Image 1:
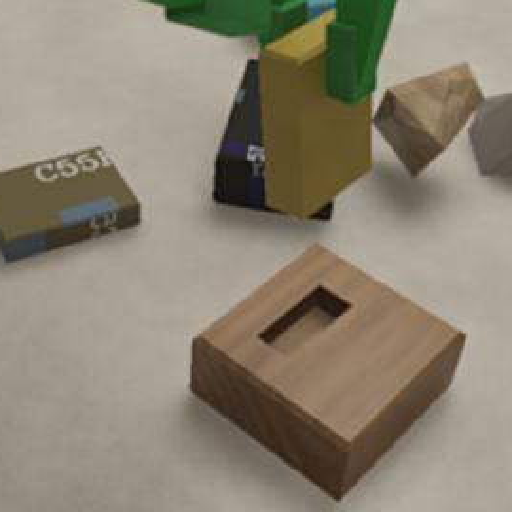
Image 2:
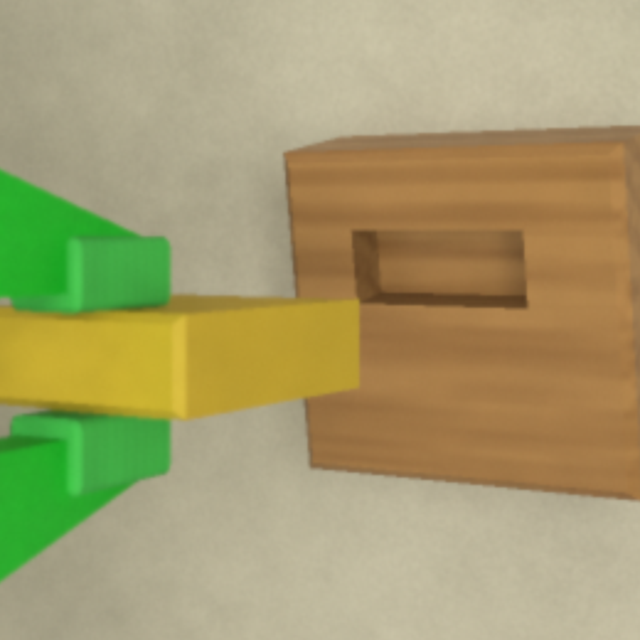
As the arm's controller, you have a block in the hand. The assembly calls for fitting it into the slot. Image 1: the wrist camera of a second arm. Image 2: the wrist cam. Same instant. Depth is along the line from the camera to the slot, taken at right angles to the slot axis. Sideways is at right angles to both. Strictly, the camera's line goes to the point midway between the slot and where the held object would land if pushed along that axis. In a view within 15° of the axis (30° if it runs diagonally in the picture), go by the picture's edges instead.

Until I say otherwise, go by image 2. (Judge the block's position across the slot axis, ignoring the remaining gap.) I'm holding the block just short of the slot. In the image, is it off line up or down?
up
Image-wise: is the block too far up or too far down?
Too far up
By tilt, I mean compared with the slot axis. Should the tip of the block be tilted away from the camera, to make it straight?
No
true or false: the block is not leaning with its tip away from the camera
false
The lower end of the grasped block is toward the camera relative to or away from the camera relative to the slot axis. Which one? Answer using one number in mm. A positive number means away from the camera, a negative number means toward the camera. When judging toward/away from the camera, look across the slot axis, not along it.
2.0
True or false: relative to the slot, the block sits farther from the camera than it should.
True
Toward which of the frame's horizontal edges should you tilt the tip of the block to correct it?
Toward the top edge
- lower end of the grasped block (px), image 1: (320, 190)
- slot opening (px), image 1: (305, 320)
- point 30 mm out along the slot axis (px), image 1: (321, 220)
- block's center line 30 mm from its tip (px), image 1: (317, 50)
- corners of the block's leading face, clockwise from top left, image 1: (273, 208), (336, 162), (365, 173), (302, 220)
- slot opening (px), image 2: (436, 268)
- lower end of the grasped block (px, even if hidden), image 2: (267, 338)
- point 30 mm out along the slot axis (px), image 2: (326, 320)
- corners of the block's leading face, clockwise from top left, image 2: (185, 301), (355, 307), (355, 378), (185, 367)
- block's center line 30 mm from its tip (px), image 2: (98, 358)
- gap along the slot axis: 39.0 mm
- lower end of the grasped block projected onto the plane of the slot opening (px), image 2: (420, 267)
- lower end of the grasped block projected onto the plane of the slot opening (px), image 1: (299, 325)
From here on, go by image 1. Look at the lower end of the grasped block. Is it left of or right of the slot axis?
left
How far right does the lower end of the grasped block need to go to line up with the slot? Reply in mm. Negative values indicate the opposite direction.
1.2
